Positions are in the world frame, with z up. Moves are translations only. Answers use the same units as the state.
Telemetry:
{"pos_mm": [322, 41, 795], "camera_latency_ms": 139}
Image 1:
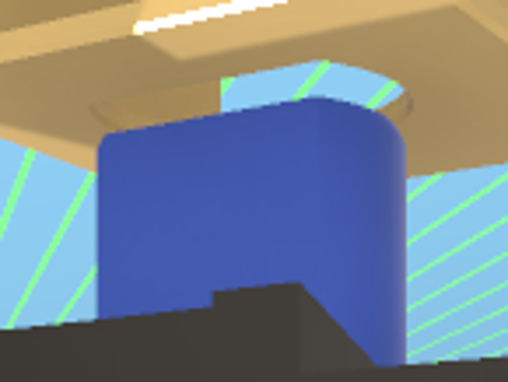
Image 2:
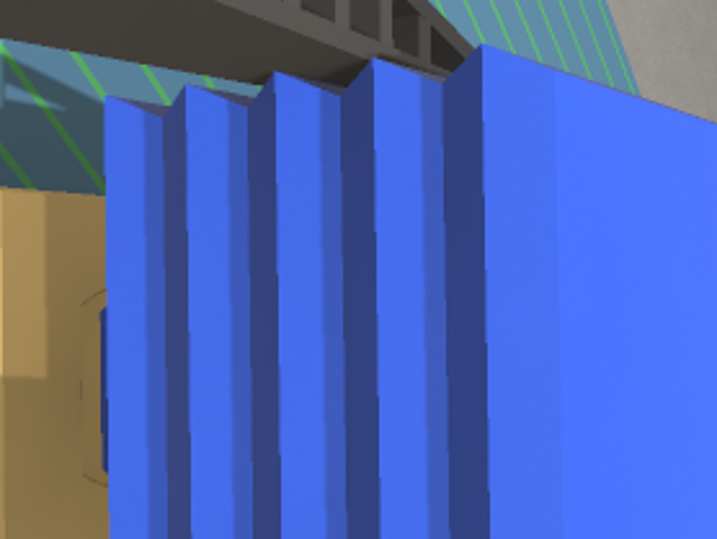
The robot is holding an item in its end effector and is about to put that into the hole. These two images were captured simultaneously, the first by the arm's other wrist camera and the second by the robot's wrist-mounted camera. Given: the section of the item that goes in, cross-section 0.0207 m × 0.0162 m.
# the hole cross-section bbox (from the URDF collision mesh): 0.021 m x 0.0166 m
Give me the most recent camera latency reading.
139 ms
